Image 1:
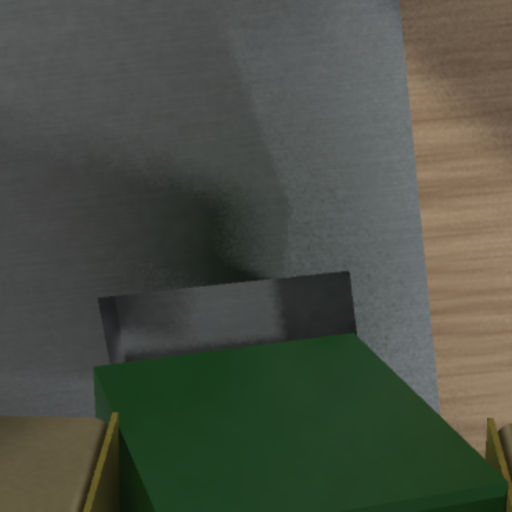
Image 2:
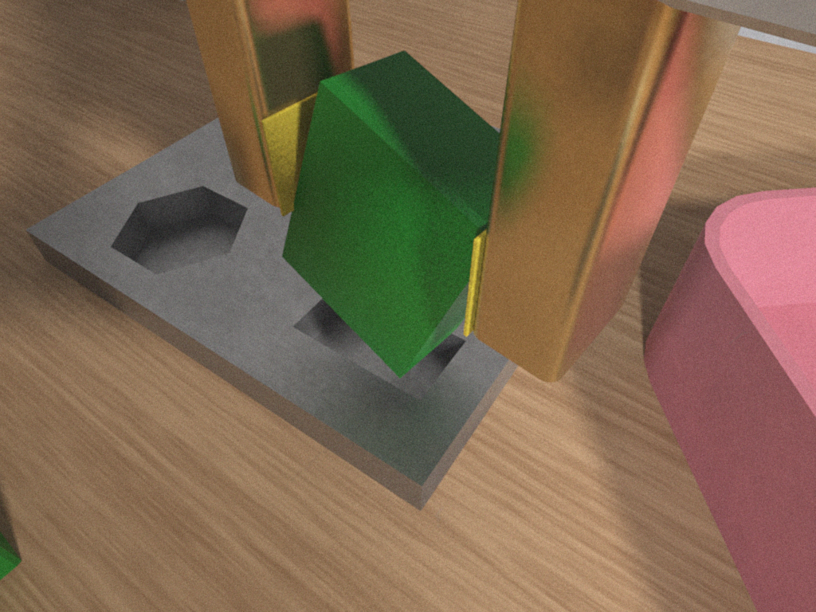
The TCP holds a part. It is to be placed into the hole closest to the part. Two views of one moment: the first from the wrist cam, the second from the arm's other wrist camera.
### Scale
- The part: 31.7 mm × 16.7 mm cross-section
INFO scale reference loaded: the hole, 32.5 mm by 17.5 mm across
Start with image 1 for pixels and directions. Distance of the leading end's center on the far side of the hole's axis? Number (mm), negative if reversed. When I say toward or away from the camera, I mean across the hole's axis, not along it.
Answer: 2
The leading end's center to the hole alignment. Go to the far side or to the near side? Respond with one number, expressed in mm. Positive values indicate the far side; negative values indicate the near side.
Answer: -2
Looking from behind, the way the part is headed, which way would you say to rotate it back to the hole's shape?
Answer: Counterclockwise.
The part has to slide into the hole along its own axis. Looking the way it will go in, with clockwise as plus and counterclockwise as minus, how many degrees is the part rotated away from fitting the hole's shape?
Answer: +7.4°
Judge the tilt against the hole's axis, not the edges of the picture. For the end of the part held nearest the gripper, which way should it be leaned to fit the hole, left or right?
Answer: left
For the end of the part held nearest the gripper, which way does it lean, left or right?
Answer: right
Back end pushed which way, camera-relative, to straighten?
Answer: Away from the camera.
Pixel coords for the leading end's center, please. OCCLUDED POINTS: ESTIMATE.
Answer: (227, 412)
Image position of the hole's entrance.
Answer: (232, 345)
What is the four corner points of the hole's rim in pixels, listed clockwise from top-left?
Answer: (97, 297), (349, 270), (364, 392), (119, 417)
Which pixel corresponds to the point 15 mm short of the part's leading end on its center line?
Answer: (263, 468)
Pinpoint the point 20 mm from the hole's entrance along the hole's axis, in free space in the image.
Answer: (221, 427)
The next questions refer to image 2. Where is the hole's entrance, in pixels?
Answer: (378, 333)
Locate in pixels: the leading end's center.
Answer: (369, 295)
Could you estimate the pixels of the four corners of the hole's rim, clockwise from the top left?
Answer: (292, 326), (343, 278), (466, 340), (420, 400)
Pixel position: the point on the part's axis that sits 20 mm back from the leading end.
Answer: (400, 230)
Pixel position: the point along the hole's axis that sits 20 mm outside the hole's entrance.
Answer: (374, 265)
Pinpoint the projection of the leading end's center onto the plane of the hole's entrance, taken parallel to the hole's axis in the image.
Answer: (372, 339)
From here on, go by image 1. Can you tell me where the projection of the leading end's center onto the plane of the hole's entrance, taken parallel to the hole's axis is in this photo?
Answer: (233, 358)
